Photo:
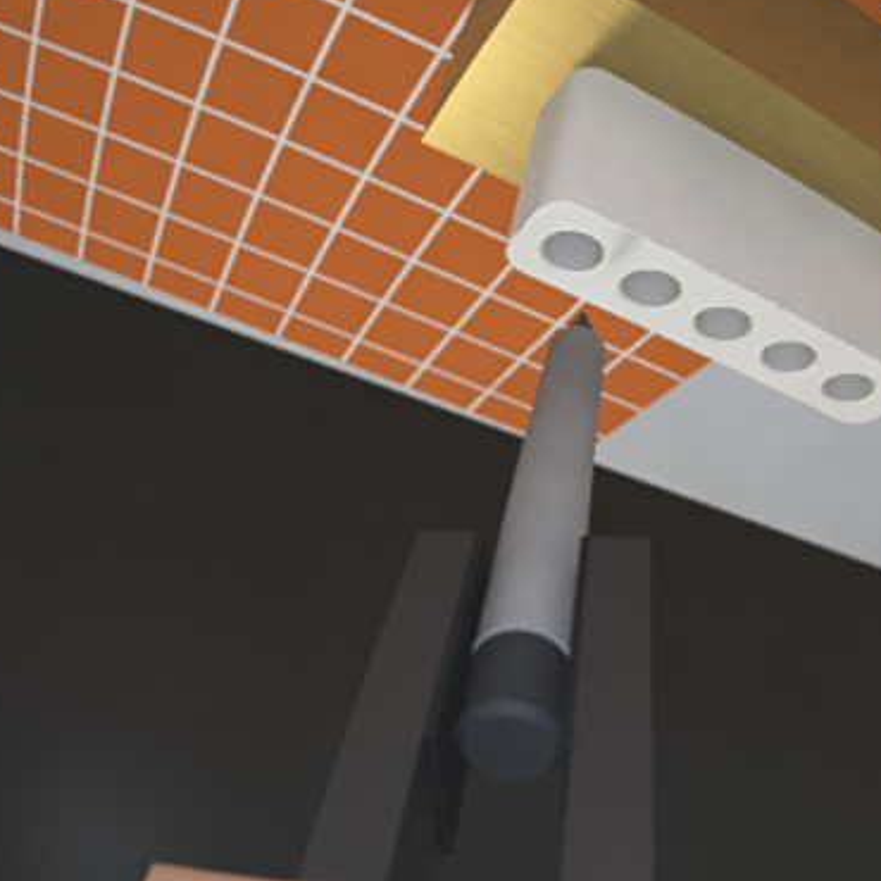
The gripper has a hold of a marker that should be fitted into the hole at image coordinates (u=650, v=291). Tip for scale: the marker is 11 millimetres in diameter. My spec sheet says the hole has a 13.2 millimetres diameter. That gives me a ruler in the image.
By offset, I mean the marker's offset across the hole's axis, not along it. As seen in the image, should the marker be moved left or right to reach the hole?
Right
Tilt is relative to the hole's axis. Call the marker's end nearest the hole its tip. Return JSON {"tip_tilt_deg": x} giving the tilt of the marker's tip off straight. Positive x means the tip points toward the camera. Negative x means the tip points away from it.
{"tip_tilt_deg": -34}
